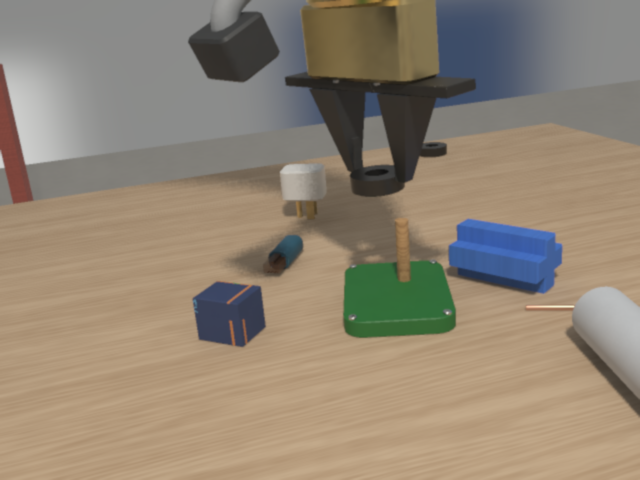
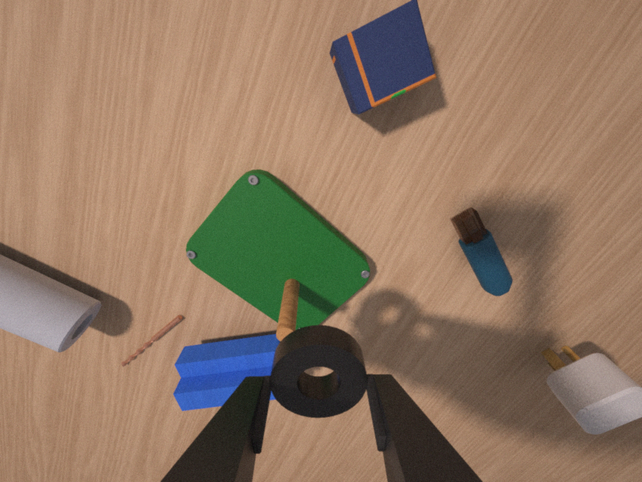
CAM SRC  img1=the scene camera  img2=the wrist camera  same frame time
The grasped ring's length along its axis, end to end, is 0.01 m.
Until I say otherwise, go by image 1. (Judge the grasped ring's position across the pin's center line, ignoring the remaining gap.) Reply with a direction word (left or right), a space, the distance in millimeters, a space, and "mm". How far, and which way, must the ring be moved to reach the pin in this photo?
right 13.2 mm
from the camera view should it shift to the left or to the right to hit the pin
to the right
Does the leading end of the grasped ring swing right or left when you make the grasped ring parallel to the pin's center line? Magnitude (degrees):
2° left
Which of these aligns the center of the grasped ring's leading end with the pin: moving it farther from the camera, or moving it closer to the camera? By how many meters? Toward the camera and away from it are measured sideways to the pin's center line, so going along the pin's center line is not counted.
0.0068 m closer
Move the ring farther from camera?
No
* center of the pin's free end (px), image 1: (401, 219)
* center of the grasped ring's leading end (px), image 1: (378, 188)
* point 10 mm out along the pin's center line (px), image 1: (400, 204)
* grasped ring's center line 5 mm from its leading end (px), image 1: (377, 180)
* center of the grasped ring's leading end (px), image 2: (318, 361)
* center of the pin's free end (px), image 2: (285, 335)
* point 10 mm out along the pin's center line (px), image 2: (283, 353)
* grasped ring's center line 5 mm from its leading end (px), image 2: (318, 371)
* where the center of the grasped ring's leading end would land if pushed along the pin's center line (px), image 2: (318, 326)
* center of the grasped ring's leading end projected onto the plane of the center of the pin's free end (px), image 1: (379, 217)
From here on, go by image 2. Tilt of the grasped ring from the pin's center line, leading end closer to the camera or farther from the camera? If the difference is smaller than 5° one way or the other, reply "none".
none
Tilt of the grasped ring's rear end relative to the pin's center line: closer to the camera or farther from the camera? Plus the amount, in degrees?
3° closer
